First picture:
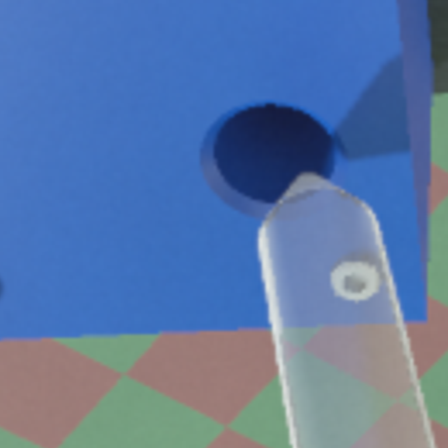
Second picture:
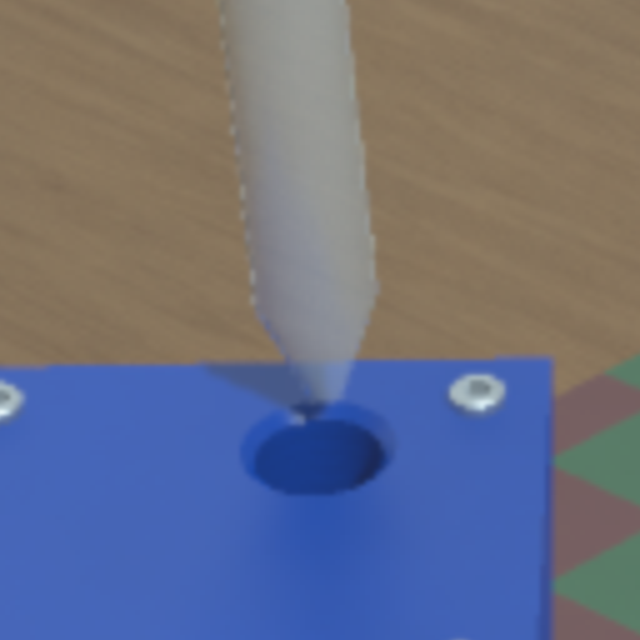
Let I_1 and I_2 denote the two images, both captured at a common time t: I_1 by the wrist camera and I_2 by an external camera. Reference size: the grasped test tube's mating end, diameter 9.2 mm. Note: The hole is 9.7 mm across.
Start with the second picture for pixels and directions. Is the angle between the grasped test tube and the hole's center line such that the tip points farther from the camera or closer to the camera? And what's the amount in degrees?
10.3° closer
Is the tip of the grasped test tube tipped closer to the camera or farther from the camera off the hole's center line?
Closer
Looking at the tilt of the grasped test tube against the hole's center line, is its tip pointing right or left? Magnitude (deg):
4.2° right
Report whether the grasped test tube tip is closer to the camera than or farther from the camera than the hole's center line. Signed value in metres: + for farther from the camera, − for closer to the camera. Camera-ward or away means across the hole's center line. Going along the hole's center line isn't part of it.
0.003
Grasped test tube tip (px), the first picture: [308, 186]
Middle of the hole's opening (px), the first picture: [274, 162]
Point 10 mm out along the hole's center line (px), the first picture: [265, 239]
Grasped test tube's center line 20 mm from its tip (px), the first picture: [338, 327]
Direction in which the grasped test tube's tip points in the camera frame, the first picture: [-0.20, -0.58, 0.79]
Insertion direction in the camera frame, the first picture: [-0.03, -0.67, 0.74]
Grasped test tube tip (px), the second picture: [326, 396]
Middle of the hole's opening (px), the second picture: [318, 448]
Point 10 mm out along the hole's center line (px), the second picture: [315, 340]
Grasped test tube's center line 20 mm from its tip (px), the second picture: [299, 157]
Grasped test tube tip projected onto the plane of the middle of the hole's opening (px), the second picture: [327, 425]
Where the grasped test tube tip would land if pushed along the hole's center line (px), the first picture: [310, 165]
